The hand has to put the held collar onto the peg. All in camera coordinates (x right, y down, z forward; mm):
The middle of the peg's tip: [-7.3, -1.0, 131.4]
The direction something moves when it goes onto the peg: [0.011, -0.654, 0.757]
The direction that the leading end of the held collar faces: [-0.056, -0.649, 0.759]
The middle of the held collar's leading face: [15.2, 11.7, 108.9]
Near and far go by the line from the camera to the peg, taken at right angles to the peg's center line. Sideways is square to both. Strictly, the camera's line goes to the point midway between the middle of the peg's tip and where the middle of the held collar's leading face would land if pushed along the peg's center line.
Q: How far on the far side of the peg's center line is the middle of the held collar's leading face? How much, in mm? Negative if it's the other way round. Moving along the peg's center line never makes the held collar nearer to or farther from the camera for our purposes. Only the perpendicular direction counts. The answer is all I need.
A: -4.3
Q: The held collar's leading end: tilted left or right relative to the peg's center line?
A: left
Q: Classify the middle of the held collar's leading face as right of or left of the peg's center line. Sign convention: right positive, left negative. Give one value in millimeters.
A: 23.0
